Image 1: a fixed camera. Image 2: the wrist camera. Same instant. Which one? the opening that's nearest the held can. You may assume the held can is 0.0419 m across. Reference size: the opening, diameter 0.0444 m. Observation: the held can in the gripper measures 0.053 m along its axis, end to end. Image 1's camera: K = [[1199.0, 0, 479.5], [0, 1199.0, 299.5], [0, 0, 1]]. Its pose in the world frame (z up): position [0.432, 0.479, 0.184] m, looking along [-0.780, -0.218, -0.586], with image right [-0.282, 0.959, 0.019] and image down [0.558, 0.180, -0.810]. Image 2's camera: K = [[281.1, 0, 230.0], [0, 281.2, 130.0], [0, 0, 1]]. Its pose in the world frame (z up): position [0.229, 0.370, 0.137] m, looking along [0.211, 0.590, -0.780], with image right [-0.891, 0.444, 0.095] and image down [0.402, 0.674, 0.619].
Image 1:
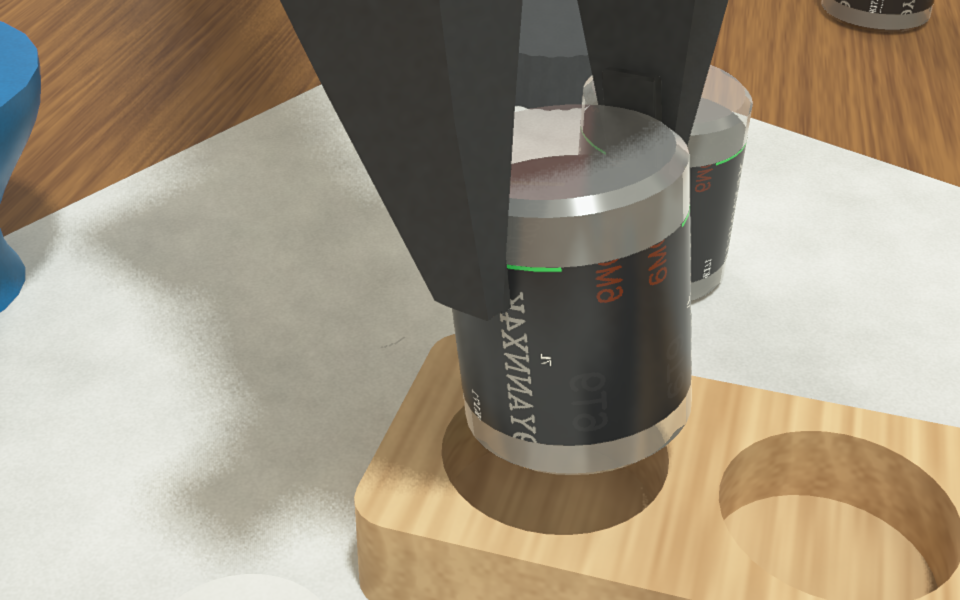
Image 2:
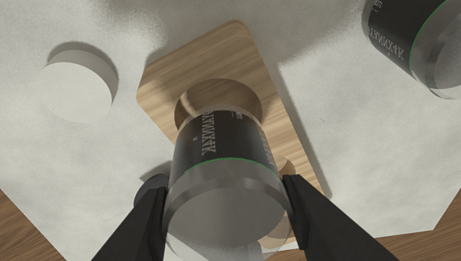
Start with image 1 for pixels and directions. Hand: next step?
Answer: Tilt the held can's back end 7° to the right and 4° nearer to the camera, pivoting on its leading end. Move the held can 4 mm to the left and 3 mm further from the camera. Then slide it straight in.
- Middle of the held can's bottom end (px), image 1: (578, 410)
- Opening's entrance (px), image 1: (554, 450)
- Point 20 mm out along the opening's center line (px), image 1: (560, 371)
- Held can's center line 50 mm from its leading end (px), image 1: (561, 165)
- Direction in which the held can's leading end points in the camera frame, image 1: [0.10, 0.86, 0.51]
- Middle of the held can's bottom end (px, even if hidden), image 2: (220, 142)
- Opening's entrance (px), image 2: (219, 117)
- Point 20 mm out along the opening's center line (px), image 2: (221, 144)
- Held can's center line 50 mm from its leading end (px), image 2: (228, 225)
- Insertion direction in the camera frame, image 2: [-0.09, -0.62, 0.78]
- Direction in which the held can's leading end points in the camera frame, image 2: [-0.08, -0.50, 0.86]
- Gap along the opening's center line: 13 mm
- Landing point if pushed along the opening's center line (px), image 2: (219, 125)
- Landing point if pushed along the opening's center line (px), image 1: (573, 462)
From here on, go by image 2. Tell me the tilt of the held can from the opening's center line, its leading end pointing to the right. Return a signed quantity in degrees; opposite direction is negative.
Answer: 0
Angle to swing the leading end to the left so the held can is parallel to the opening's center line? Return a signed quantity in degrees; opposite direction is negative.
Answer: 0
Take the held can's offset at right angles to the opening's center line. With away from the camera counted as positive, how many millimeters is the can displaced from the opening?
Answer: 5 mm
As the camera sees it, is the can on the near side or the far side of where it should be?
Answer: the far side
